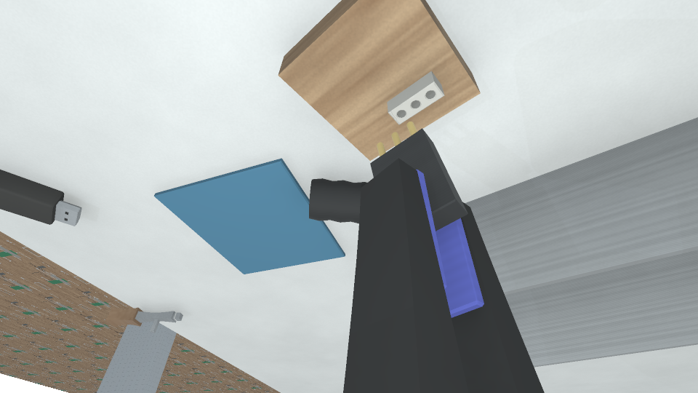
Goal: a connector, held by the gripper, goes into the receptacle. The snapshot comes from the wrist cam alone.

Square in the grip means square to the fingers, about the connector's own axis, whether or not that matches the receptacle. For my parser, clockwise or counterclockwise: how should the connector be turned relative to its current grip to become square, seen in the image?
counterclockwise
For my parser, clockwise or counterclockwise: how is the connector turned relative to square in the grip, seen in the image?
clockwise
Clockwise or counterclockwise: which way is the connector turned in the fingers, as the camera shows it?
clockwise
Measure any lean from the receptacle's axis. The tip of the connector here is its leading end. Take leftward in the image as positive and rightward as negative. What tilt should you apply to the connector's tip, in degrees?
-8.3°
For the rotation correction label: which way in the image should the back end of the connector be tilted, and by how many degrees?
Left, 8.3°
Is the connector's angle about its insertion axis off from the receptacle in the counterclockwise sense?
No.
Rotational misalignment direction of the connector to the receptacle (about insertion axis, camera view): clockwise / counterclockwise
clockwise
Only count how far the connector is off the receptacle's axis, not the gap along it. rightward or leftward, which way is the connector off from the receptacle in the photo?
leftward
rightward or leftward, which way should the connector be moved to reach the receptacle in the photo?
rightward
